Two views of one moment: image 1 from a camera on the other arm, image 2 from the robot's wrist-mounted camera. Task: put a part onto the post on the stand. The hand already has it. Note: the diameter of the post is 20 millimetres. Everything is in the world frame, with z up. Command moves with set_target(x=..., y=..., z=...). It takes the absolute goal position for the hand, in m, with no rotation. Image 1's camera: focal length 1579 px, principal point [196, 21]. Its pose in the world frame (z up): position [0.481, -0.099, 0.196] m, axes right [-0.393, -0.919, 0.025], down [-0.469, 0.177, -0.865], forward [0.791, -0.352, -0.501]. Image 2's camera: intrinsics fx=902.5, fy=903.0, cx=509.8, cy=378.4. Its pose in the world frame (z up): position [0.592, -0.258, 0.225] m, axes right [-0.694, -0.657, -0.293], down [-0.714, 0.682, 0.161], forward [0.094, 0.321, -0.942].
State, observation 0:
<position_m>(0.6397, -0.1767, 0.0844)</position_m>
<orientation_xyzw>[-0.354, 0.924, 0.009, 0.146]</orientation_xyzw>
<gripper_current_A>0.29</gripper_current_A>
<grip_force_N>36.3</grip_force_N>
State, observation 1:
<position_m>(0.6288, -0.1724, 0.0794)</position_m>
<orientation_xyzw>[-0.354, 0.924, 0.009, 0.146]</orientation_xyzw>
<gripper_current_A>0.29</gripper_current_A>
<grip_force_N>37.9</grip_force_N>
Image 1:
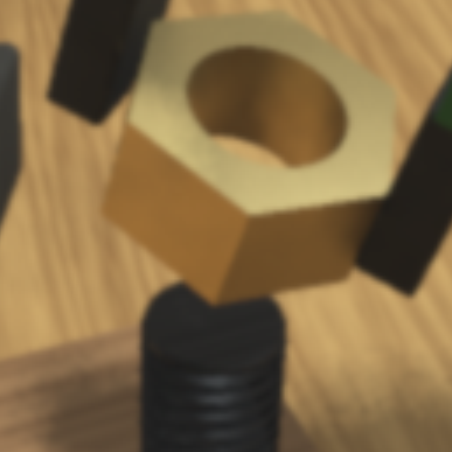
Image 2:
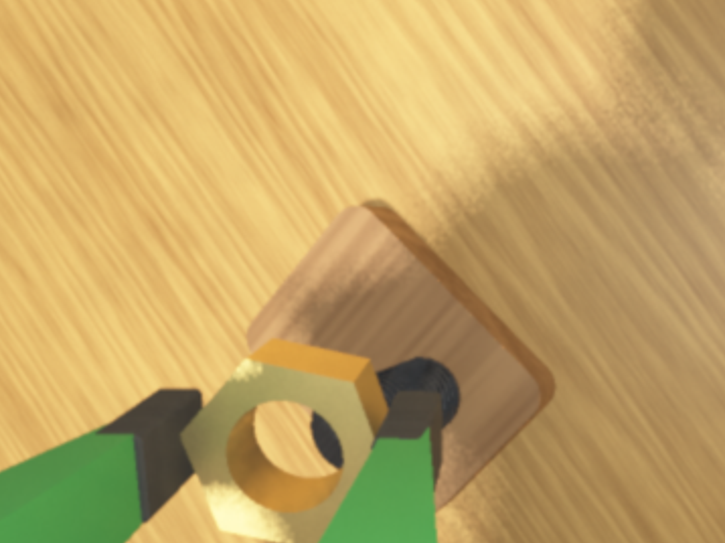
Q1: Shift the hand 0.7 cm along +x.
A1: set_target(x=0.6358, y=-0.1724, z=0.0794)

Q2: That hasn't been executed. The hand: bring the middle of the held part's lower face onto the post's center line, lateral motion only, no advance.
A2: set_target(x=0.6259, y=-0.1692, z=0.0794)

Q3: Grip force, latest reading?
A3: 37.9 N

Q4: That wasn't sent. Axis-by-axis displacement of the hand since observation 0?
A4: (-0.0109, 0.0043, -0.0050)
